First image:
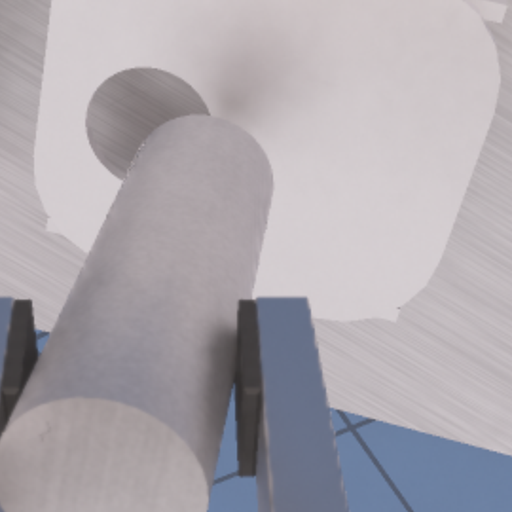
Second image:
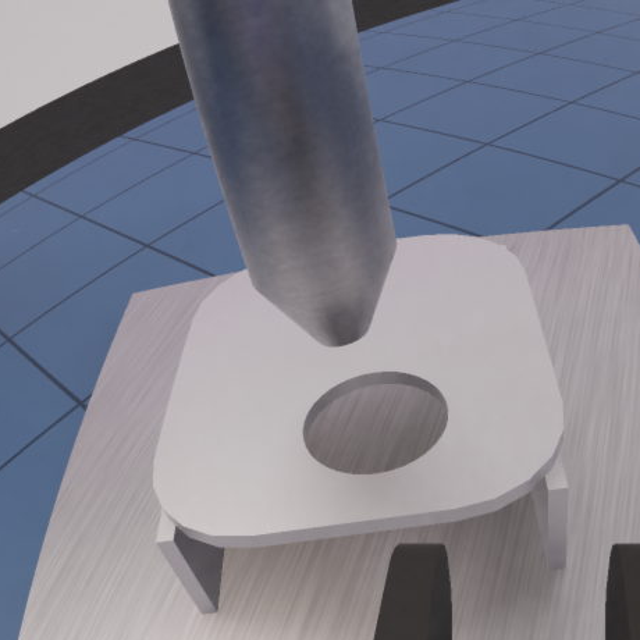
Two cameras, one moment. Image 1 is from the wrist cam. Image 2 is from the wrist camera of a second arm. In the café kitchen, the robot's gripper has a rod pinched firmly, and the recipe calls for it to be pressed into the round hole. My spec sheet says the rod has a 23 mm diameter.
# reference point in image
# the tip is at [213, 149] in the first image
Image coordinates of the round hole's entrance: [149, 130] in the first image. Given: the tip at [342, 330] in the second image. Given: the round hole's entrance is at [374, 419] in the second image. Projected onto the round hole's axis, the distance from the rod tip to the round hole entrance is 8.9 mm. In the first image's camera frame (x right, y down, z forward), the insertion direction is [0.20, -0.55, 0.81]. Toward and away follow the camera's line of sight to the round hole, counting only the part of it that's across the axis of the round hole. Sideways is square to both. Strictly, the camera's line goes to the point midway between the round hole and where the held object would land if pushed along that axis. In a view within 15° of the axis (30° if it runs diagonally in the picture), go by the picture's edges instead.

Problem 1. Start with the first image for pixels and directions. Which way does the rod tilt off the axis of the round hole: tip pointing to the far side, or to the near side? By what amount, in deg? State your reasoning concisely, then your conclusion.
Tip at [213, 149]
50 mm back along its center line: [164, 293]
If it were straight, that would be at [149, 305]
The difference has a component of 16.8 px to the near side
At about 6.13 px/mm, that's 16.8 / 6.13 = 2.7 mm
Its rear end leans asin(2.7 / 50) = 3° that way, so its tip points to the far side
Answer: far side, 3°

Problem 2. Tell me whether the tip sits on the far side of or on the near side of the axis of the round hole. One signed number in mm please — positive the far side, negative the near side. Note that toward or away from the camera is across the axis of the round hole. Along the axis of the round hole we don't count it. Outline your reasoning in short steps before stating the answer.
The first image: tip at [213, 149], round hole at [149, 130]
The second image: tip at [342, 330], round hole at [374, 419]
Let g be the gap along the axis, d the offset away from the first image's camera, and s the offset to the right in the first image
s ≈ 11.5 mm
In the first image it looks -2.3 mm out along the axis: 0.46 g + 0.89 d - 0.05 s = -2.3
In the second image it looks 15.4 mm out along the axis: 0.74 g - 0.24 d + 0.63 s = 15.4
Solving: g = 8.9 mm, d = -6.5 mm
Answer: -6.5

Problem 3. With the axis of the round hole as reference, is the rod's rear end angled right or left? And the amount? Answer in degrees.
right, 1°
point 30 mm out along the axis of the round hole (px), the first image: [107, 207]
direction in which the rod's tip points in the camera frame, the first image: [0.15, -0.52, 0.84]
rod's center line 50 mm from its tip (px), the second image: [267, 30]
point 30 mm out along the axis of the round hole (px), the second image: [340, 256]
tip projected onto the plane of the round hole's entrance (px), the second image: [352, 371]
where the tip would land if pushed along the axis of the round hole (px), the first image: [221, 128]
